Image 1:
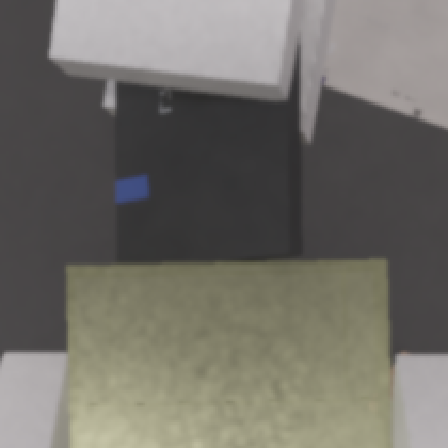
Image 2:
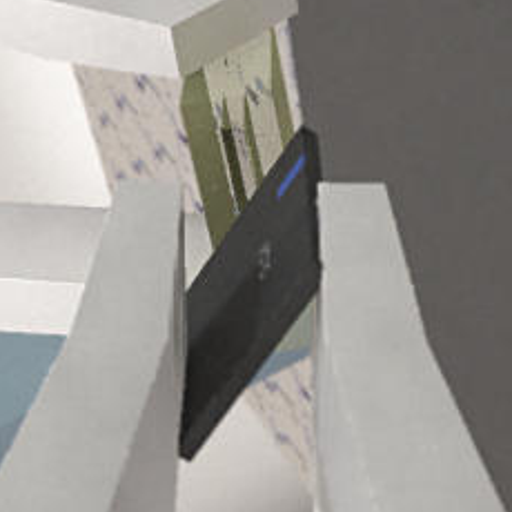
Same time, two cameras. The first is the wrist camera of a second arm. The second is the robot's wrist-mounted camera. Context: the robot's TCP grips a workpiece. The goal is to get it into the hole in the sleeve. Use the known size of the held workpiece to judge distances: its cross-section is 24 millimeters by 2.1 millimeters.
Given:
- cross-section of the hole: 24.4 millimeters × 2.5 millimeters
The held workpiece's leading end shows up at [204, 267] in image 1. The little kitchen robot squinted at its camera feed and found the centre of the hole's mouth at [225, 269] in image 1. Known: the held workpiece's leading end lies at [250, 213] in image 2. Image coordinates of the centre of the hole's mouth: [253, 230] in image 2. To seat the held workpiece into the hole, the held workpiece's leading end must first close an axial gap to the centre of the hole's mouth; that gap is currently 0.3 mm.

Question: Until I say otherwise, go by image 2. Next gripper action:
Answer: Roll the workpiece 43.2 degrees counterclockwise, as seen from its back end. Move the workpiece 2.1 mm away from the camera. Then guide it straight in.

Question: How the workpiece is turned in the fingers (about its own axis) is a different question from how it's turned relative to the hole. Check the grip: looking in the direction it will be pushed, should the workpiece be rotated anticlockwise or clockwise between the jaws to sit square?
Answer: It should be rotated anticlockwise between the jaws.

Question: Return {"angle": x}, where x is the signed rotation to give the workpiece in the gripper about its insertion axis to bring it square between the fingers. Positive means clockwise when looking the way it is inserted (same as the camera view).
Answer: {"angle": -31.2}
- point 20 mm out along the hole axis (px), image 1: [221, 76]
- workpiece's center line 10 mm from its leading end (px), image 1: [203, 170]
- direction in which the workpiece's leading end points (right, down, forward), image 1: [0.01, 1.00, -0.02]
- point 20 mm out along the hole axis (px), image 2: [251, 317]
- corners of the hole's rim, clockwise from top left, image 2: [220, 132], [243, 128], [284, 321], [263, 325]
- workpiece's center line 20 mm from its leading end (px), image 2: [249, 302]
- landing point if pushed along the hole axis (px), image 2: [250, 212]
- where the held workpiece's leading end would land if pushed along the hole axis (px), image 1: [204, 269]
